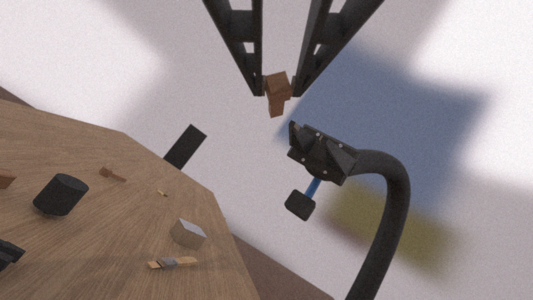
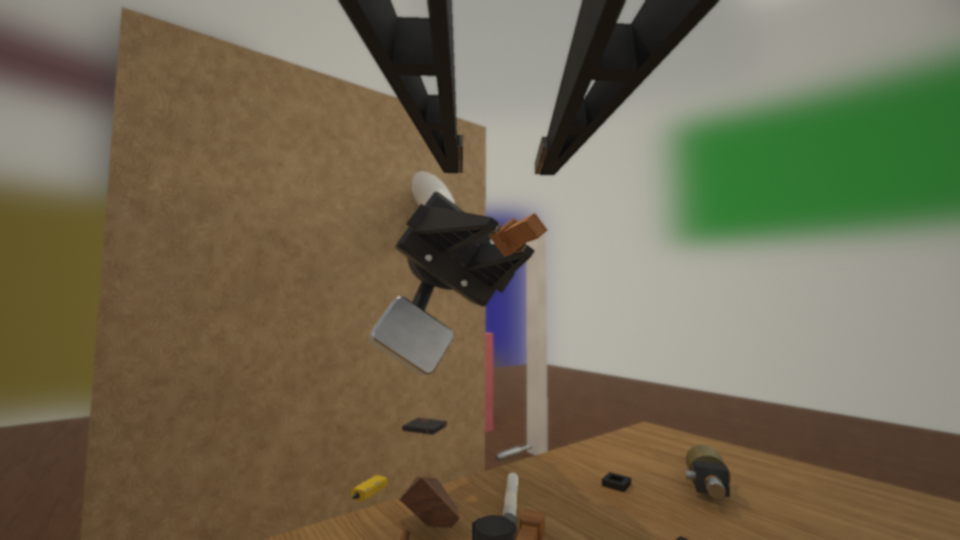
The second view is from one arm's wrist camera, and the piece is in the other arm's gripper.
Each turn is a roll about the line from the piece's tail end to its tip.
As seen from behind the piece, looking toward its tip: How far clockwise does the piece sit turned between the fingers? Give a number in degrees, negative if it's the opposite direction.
-16
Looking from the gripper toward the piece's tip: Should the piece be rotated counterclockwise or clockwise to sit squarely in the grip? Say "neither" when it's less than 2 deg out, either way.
Clockwise
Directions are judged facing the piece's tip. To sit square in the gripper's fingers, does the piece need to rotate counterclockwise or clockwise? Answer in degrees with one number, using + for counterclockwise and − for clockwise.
16
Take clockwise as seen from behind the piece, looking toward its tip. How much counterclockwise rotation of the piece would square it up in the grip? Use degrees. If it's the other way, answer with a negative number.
-16
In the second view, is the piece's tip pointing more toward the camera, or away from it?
Toward
